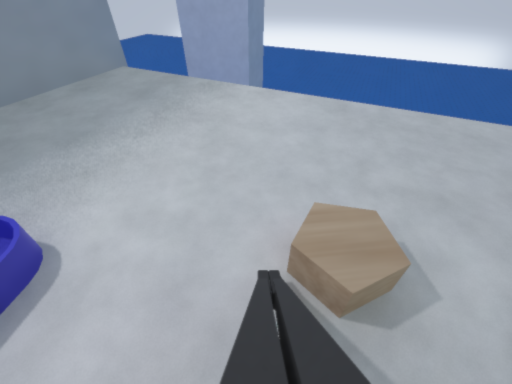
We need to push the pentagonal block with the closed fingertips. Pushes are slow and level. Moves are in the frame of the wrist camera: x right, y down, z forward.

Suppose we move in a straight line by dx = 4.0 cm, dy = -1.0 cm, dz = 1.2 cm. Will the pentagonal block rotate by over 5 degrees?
Yes.
